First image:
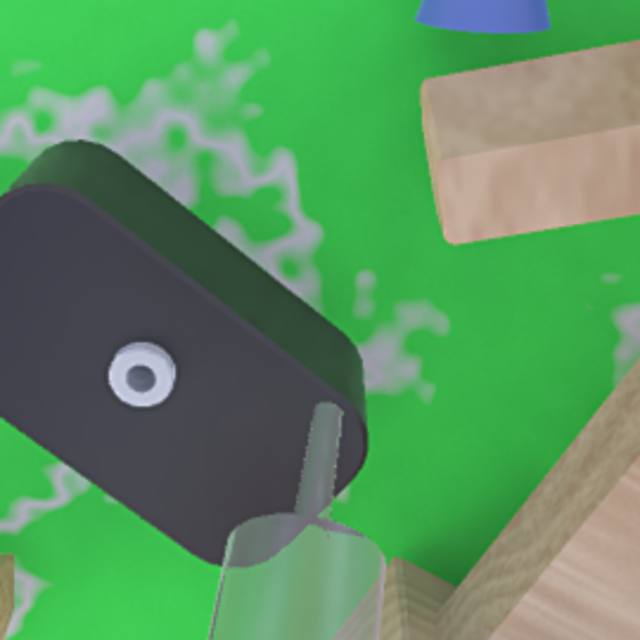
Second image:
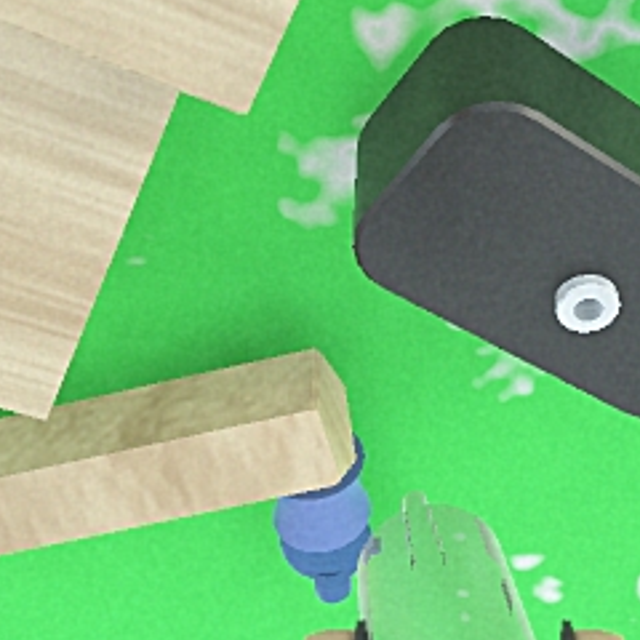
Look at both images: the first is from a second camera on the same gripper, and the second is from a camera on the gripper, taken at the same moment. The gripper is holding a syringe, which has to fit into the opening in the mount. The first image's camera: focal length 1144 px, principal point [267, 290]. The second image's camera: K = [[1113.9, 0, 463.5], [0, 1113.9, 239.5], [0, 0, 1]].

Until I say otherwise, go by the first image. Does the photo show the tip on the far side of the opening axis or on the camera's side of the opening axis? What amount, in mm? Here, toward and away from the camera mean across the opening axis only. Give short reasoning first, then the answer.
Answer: The first image: tip at [328, 410], opening at [140, 378]
The second image: tip at [414, 502], opening at [588, 310]
Let g be the gap along the axis, d the offset away from the first image's camera, and s the offset to the right in the first image
s ≈ 26.9 mm
In the first image it looks -3.6 mm out along the axis: 0.46 g + 0.88 d - 0.14 s = -3.6
In the second image it looks 22.1 mm out along the axis: 0.68 g - 0.69 d - 0.25 s = 22.1
Solving: g = 27.8 mm, d = -14.4 mm
So: camera's side, 14.4 mm
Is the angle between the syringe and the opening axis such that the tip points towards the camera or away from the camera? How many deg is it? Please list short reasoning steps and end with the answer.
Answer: If it were straight, the syringe would be seen about 28° from end-on
It's seen about 54° from end-on
Its tail end leans 54 - 28 = 26° away from the camera, so its tip points towards the camera
So: towards, 26 degrees
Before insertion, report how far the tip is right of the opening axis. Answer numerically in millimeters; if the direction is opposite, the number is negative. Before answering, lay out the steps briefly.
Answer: Tip at [328, 410], opening at [140, 378]
Gap along the axis ≈ 27.7 mm
Pushed straight in, it lands at [327, 326]
Its miss has a component of 174.8 px right
Scale that way ≈ 6.49 px/mm
Offset = 174.8 / 6.49 = 26.9 mm
So: 26.9
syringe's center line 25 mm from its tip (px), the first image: [301, 585]
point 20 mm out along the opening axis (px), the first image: [119, 441]
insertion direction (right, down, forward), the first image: [0.05, -0.37, 0.93]
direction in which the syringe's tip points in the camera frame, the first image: [0.16, -0.74, 0.66]
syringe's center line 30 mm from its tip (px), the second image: [439, 608]
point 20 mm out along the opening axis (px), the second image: [607, 401]
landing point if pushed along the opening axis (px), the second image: [411, 366]
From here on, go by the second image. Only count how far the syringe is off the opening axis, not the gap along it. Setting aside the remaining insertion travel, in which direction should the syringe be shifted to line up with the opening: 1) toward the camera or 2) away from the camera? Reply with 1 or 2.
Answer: 1
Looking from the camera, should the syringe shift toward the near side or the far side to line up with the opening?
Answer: Near side
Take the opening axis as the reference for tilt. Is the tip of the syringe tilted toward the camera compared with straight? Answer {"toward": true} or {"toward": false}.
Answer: {"toward": false}
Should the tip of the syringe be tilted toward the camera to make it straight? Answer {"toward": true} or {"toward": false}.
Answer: {"toward": true}
